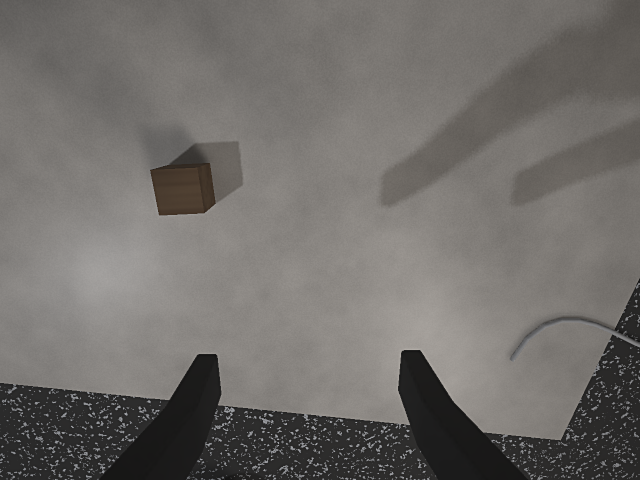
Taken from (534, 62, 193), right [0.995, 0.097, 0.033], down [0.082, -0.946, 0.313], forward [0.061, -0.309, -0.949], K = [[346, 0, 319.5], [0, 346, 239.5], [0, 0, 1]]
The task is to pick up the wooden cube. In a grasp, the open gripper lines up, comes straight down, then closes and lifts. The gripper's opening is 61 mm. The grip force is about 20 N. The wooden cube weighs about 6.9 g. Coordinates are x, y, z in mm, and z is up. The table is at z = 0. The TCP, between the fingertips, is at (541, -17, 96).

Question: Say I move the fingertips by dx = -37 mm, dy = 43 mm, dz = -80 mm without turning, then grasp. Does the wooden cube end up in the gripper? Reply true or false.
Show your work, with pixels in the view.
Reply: Open fingertips: (185, 194) and (304, 194)
Their height above the table: 16 mm
Way in: a finger hits the wooden cube at (164, 181).
Answer: false

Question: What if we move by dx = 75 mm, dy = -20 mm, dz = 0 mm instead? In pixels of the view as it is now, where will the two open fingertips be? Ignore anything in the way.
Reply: (425, 431) and (587, 427)

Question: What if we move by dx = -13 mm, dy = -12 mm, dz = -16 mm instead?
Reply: (196, 370) and (353, 367)
